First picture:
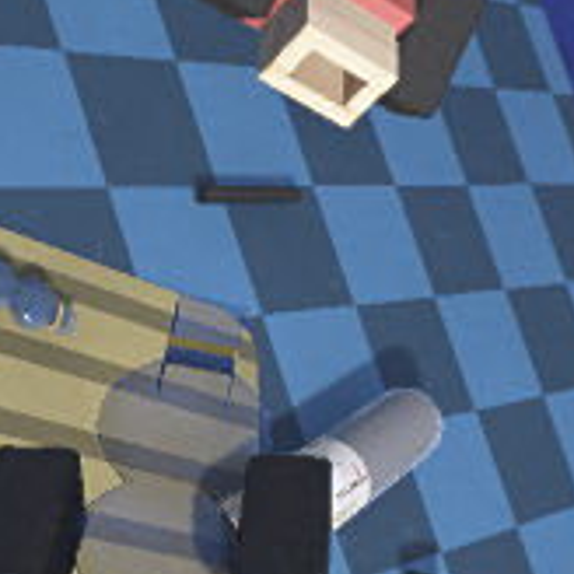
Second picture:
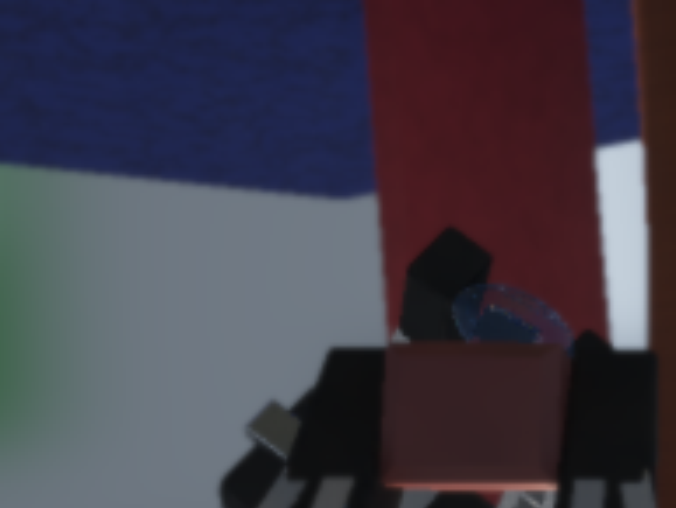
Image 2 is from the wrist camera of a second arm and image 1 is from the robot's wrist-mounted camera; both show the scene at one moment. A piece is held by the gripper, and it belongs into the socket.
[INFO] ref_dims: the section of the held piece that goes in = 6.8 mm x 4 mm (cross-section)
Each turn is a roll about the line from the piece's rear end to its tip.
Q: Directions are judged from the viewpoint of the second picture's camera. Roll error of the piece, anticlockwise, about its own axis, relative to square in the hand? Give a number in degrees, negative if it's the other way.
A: +7
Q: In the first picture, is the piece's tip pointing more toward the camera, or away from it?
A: Away
